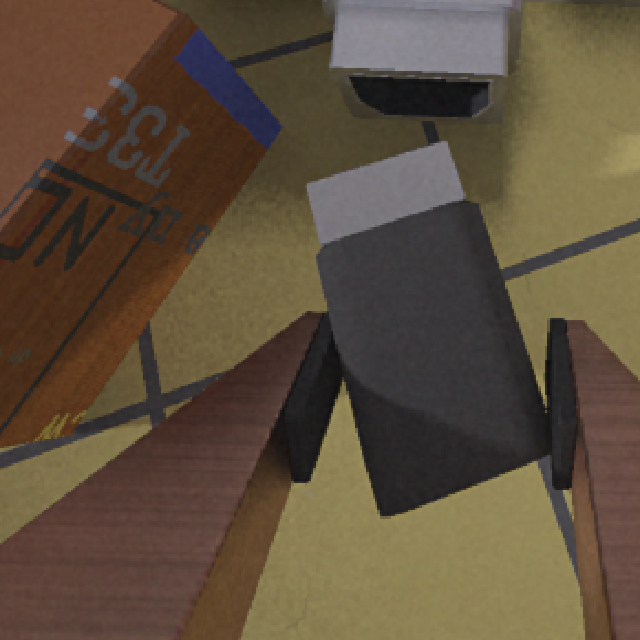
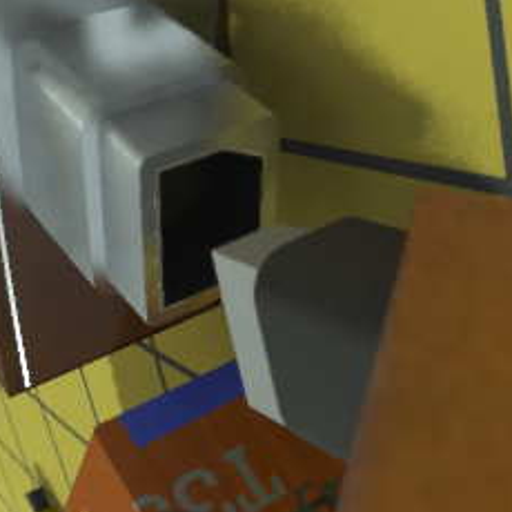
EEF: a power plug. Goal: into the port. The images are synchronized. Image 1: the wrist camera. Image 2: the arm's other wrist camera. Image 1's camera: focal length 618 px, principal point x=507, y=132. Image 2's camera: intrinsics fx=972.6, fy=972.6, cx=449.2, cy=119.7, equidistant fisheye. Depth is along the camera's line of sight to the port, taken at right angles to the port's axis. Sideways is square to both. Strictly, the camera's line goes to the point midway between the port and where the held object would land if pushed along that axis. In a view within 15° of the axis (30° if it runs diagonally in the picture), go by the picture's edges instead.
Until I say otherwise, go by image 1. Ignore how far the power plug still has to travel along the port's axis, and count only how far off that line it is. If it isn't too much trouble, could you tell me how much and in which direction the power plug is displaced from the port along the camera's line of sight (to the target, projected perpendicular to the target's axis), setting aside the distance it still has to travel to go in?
1.8 mm away from the camera

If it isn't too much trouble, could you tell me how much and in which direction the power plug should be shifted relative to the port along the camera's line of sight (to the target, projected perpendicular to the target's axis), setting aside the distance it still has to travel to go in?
1.8 mm toward the camera

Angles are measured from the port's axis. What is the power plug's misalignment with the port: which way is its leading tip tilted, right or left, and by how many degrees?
Left, 20 degrees

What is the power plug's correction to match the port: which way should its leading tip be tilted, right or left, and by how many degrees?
Right, 20 degrees

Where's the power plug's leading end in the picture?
x=385, y=175

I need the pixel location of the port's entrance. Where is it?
x=423, y=98

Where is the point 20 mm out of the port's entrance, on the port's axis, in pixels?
x=412, y=231

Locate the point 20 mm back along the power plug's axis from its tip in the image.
x=424, y=311

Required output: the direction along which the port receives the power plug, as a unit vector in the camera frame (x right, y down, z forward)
[0.03, -0.94, 0.34]

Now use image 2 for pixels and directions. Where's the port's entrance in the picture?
x=212, y=223

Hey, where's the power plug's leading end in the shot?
x=278, y=306

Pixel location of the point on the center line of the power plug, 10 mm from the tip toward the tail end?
x=334, y=330

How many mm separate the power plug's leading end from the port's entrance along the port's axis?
11.8 mm

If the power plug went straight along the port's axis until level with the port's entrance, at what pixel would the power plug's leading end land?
x=219, y=251

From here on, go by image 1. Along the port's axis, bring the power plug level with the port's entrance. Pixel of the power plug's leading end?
x=392, y=100

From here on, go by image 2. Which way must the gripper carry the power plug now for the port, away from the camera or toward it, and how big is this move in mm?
Toward the camera, 4.5 mm.
